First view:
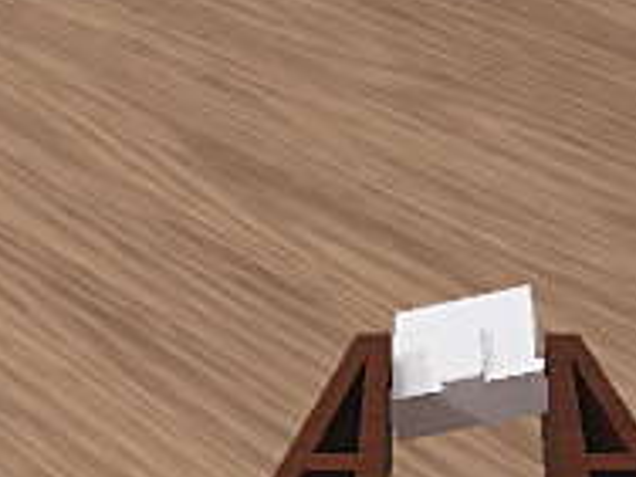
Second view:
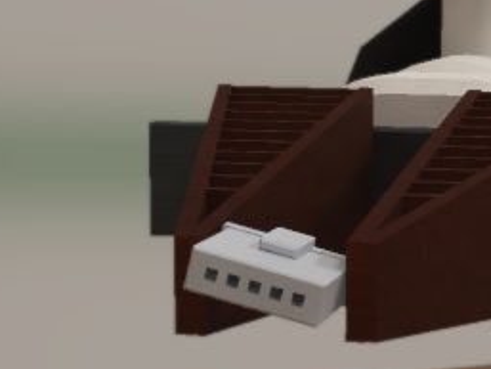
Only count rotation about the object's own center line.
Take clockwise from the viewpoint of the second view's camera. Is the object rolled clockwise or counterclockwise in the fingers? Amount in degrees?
clockwise, 14°
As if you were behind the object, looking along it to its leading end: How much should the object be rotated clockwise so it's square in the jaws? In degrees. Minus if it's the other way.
14
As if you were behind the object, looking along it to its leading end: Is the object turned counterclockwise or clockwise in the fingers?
counterclockwise
